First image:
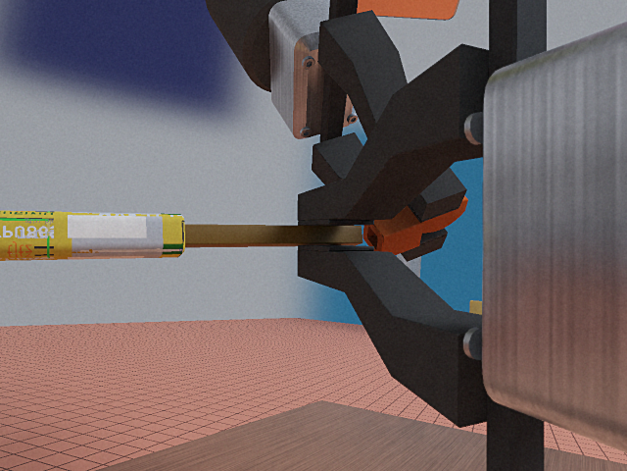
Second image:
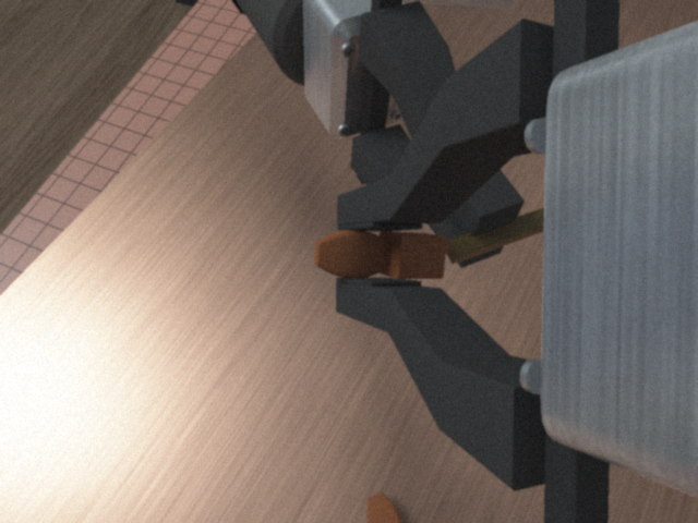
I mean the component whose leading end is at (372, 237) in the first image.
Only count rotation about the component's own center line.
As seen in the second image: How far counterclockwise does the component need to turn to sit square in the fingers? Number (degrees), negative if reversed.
+7

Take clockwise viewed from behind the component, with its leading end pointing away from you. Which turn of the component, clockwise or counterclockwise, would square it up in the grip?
Counterclockwise
